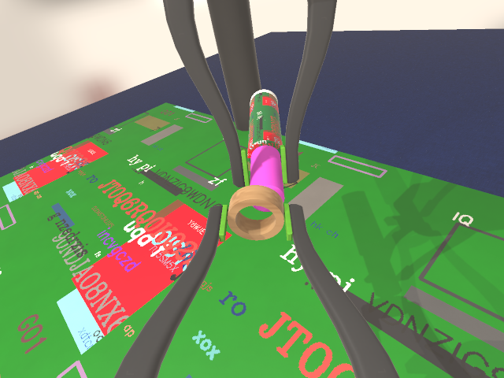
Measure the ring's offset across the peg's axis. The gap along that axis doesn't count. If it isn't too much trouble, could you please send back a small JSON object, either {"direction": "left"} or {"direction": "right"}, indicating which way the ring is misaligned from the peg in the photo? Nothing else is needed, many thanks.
{"direction": "left"}
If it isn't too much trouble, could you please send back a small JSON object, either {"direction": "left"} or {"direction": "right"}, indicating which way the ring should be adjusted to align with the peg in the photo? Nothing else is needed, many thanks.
{"direction": "right"}
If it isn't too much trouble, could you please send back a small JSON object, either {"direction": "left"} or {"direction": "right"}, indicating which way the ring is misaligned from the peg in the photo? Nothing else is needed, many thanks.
{"direction": "left"}
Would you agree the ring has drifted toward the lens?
Yes
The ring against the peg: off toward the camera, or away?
toward the camera
